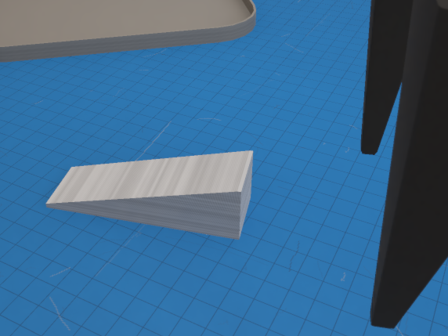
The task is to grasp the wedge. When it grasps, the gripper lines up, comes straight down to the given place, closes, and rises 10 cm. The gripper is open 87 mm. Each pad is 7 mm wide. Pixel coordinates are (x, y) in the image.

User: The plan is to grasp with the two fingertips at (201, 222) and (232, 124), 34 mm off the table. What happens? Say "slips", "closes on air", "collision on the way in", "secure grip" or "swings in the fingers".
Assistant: closes on air
